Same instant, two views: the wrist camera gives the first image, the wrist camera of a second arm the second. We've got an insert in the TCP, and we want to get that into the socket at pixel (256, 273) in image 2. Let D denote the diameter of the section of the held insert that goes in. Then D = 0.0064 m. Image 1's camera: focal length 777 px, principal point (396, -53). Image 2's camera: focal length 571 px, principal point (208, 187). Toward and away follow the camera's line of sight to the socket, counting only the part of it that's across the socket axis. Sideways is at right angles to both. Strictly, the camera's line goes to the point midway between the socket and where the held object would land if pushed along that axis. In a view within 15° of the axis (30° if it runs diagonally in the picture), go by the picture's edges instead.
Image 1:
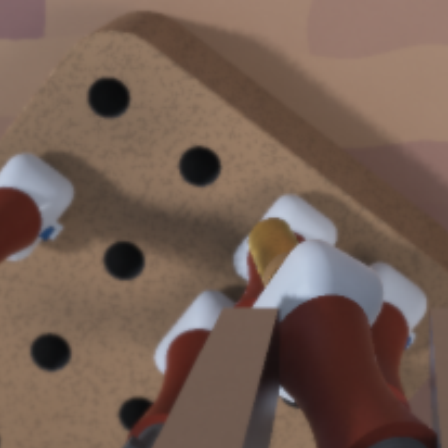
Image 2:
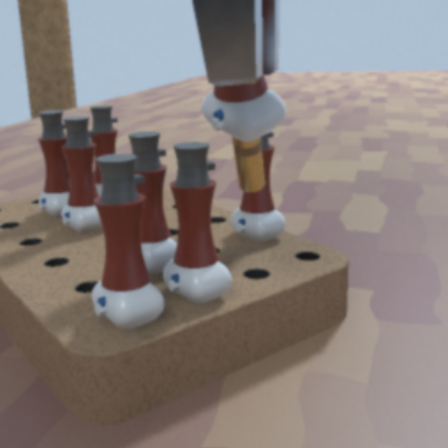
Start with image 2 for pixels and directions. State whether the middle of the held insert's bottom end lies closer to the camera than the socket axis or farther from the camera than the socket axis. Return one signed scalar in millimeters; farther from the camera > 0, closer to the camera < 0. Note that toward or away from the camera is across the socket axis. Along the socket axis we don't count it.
-18
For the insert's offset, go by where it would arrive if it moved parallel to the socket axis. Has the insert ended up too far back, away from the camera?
No
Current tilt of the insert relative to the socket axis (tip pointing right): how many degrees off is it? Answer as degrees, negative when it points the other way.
5
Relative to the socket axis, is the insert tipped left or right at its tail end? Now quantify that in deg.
5° left
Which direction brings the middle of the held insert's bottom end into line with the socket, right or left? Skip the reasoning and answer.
right
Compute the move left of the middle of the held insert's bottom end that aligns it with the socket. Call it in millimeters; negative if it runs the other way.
-1
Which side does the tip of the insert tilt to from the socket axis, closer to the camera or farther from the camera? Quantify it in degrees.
21° farther
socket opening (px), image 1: (200, 166)
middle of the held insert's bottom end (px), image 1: (269, 237)
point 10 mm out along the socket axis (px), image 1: (185, 190)
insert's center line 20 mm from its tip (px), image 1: (307, 317)
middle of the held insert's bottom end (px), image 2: (251, 184)
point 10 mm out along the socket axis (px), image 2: (256, 240)
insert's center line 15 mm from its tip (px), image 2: (245, 131)
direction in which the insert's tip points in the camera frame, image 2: [0.14, 0.80, 0.58]
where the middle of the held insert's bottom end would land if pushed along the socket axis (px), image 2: (253, 302)
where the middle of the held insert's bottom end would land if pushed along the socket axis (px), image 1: (297, 153)
